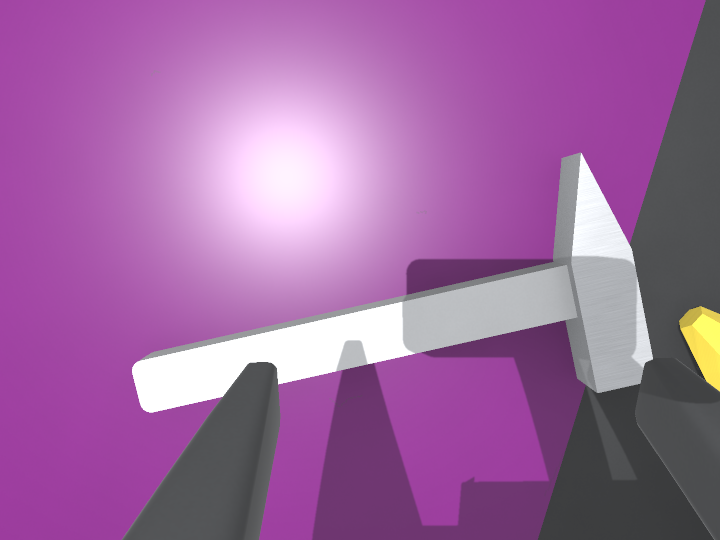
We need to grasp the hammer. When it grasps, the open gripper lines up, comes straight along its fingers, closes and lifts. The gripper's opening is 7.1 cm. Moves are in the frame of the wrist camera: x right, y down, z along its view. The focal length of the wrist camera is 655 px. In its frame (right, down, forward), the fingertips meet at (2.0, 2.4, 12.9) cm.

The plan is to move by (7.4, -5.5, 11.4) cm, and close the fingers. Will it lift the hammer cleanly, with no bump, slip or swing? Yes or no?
Yes

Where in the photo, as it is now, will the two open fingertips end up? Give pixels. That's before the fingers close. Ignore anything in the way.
(515, 187) and (706, 185)

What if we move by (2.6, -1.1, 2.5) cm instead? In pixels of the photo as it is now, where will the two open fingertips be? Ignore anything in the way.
(401, 326) and (703, 322)

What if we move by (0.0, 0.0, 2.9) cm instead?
(293, 370) and (588, 367)
